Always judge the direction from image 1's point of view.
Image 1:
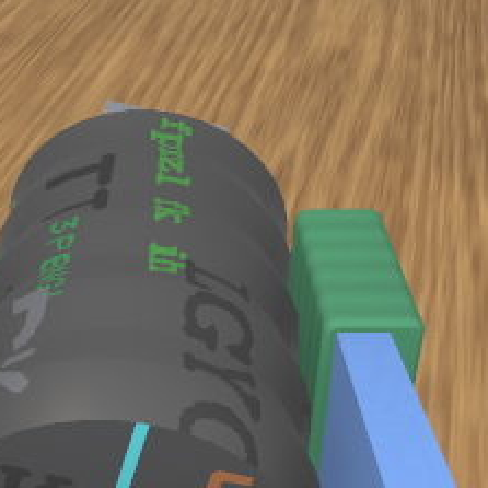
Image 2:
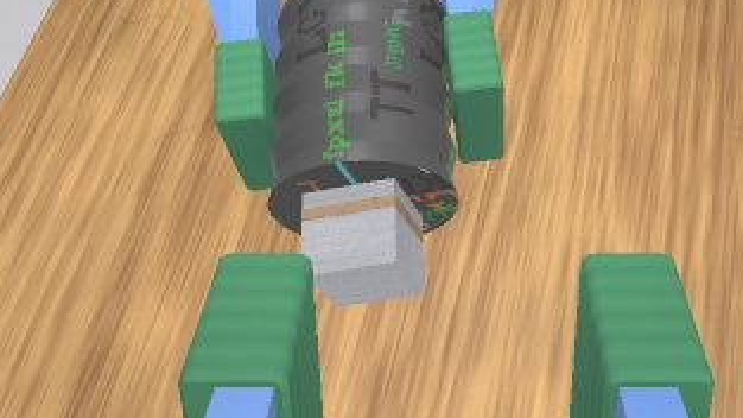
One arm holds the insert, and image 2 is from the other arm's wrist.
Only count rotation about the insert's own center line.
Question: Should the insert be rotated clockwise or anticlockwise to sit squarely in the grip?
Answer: anticlockwise
